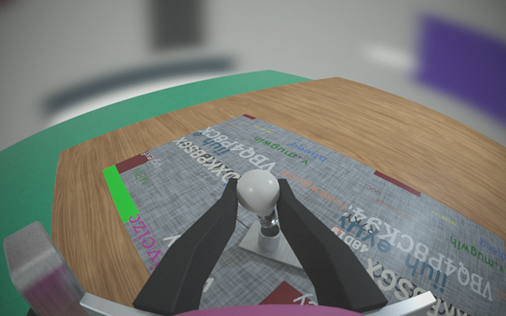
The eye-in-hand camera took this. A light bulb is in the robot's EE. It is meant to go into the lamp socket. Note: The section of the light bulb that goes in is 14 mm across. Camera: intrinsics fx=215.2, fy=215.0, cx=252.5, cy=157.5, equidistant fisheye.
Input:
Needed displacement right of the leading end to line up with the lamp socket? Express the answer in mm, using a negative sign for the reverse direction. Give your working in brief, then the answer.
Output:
Leading end at [268, 221], lamp socket at [270, 229]
Gap along the axis ≈ 10.2 mm
Pushed straight in, it lands at [267, 229]
Its miss has a component of 2.1 px left
Scale that way ≈ 1.28 px/mm
Offset = 2.1 / 1.28 = 1.6 mm
So: 1.6
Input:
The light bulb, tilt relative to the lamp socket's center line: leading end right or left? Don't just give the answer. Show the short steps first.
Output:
Leading end at [268, 221]
30 mm back along its center line: [258, 192]
If it were straight, that would be at [271, 191]
The difference has a component of 13.0 px left
At about 1.52 px/mm, that's 13.0 / 1.52 = 8.6 mm
Its rear end leans asin(8.6 / 30) = 17° that way, so its leading end points right
So: right
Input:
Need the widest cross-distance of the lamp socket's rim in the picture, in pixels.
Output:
19 px
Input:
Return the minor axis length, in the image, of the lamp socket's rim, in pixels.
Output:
15 px
